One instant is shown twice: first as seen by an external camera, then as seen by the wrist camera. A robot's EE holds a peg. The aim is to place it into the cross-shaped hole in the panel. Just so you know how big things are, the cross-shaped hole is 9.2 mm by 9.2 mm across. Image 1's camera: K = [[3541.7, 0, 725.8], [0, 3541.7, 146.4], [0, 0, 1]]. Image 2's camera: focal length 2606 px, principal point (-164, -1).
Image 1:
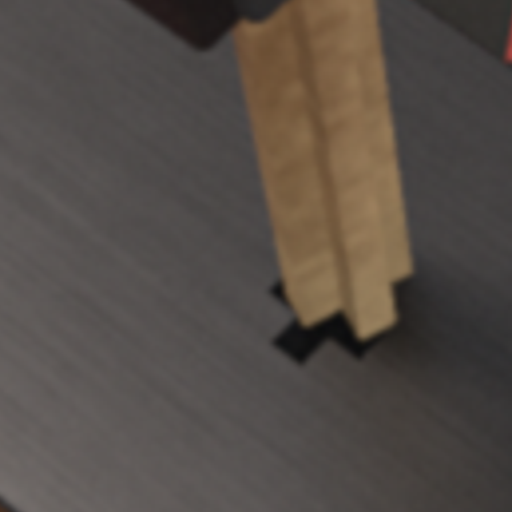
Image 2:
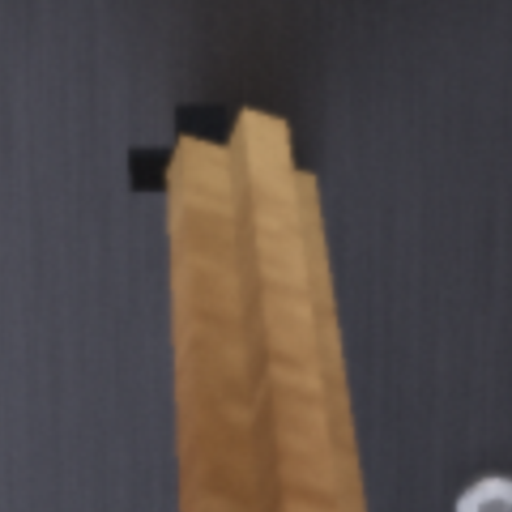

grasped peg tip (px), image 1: (350, 286)
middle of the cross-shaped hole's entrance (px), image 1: (327, 311)
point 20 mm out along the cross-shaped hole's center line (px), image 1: (292, 172)
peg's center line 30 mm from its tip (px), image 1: (314, 77)
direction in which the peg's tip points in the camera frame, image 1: [-0.01, 0.50, 0.87]
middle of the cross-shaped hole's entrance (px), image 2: (201, 170)
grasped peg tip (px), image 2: (240, 172)
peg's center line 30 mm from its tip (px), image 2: (264, 426)
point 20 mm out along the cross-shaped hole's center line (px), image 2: (209, 315)
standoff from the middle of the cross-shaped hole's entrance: 0.3 mm
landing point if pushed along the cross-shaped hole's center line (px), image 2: (240, 169)
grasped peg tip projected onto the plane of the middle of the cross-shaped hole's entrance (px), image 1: (350, 288)
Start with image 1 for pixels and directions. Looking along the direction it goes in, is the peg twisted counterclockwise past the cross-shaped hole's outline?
No.
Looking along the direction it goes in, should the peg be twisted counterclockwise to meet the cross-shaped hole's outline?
Yes.
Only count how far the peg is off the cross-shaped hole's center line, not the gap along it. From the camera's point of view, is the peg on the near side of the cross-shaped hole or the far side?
The far side.
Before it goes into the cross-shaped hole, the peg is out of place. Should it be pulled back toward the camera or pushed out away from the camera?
Pulled back
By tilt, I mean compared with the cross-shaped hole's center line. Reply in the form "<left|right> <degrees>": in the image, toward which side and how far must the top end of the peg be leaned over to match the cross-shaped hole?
left 2
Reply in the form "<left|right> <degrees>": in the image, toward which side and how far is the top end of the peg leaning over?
right 2
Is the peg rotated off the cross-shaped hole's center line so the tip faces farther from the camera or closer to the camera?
farther
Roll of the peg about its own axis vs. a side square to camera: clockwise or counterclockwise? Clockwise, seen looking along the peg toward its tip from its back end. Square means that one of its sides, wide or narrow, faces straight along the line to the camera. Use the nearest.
counterclockwise
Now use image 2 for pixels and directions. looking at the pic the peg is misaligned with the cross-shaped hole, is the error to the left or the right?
to the right
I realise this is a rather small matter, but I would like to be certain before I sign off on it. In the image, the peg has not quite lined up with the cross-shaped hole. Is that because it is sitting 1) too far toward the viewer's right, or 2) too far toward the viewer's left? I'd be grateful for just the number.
1
